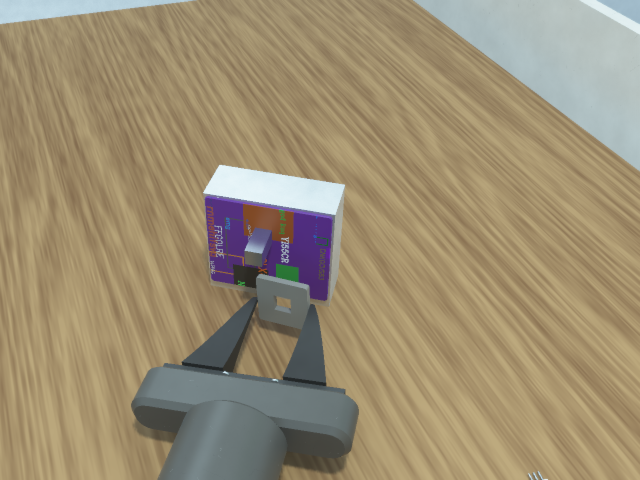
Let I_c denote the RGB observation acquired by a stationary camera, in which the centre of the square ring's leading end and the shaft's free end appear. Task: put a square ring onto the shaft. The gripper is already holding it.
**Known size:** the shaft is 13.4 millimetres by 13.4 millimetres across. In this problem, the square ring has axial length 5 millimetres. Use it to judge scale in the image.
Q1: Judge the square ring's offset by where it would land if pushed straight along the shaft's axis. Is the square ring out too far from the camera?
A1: Yes

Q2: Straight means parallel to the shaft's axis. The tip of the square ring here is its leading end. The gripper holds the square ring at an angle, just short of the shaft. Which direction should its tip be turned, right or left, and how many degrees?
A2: Left, 10 degrees

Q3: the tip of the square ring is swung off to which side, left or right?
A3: right

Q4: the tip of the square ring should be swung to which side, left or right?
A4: left

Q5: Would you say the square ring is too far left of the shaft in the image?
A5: No

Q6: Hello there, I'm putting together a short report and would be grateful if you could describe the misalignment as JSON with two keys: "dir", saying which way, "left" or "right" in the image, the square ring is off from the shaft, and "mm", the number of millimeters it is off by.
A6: {"dir": "right", "mm": 34}

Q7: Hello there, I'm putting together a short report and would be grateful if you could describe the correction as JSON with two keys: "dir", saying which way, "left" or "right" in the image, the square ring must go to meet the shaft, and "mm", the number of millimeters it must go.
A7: {"dir": "left", "mm": 34}

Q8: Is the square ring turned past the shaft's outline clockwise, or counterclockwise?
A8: counterclockwise
